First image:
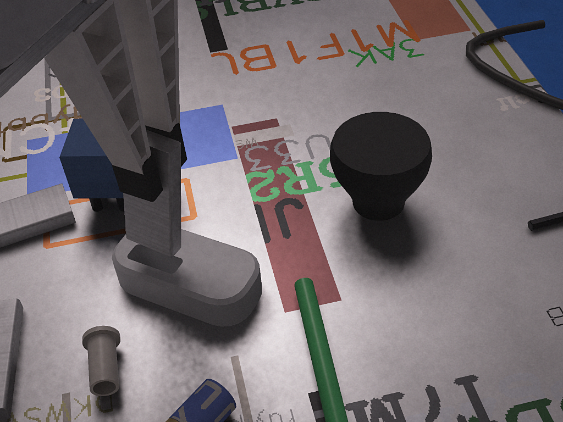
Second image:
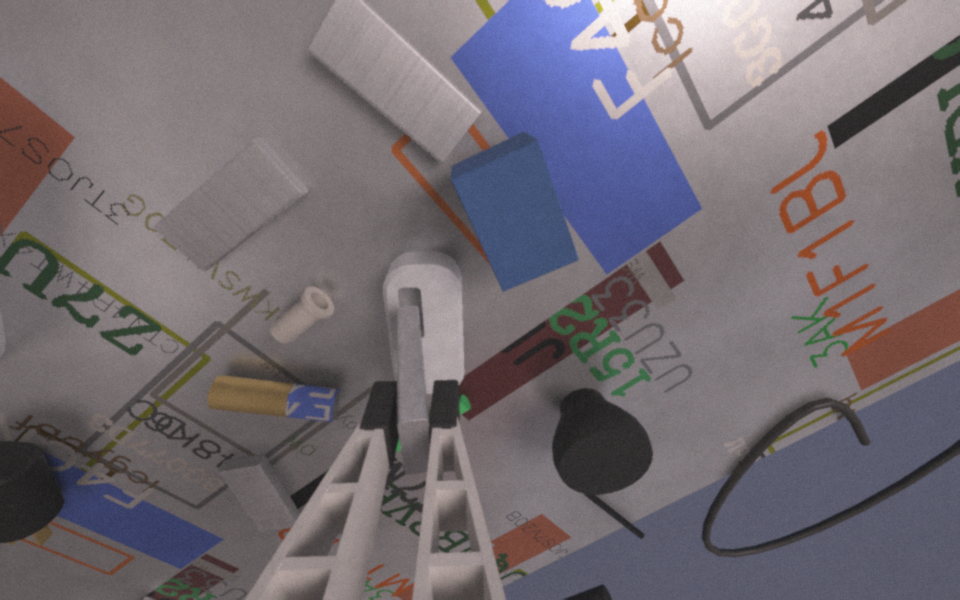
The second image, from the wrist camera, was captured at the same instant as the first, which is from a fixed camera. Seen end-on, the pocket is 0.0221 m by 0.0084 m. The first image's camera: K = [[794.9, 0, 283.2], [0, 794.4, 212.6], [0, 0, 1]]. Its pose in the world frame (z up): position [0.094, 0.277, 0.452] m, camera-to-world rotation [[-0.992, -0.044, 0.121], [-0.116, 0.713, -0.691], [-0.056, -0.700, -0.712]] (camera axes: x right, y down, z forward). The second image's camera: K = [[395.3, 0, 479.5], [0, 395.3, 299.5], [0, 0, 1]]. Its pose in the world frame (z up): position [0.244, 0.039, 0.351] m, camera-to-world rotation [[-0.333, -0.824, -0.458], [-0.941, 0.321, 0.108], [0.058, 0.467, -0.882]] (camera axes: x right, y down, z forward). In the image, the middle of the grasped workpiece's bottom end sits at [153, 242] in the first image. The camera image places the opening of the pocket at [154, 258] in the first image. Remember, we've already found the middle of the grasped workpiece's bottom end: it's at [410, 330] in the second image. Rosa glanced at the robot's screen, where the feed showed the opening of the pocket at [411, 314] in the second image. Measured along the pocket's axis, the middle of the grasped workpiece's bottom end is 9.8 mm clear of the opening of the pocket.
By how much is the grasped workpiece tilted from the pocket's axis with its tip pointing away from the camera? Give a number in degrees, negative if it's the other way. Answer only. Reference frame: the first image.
-1
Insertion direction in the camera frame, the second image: [-0.06, -0.47, 0.88]
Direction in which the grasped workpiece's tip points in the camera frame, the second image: [-0.18, -0.54, 0.82]

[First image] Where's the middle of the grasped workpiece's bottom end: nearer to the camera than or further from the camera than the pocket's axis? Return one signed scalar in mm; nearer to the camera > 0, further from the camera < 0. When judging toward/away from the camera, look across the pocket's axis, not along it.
0.6

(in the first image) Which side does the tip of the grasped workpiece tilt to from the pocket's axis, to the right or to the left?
Left

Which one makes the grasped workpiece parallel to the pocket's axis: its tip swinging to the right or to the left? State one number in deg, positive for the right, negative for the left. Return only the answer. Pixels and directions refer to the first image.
9

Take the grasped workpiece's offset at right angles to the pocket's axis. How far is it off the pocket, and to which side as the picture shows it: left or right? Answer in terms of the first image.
1.1 mm to the right

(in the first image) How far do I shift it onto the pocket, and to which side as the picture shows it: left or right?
1.1 mm to the left
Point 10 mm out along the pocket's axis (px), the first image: [150, 241]
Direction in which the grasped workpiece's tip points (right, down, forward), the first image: [-0.08, 0.74, 0.66]
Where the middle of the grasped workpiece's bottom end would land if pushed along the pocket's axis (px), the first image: [157, 259]
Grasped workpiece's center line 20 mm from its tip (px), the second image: [412, 369]
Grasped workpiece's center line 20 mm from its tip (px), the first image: [152, 202]
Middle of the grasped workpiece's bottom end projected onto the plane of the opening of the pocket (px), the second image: [412, 316]
